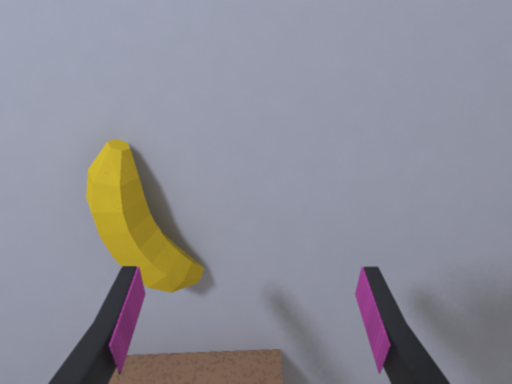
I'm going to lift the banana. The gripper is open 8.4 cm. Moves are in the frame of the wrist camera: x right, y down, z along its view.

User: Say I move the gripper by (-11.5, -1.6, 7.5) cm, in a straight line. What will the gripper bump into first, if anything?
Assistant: The banana
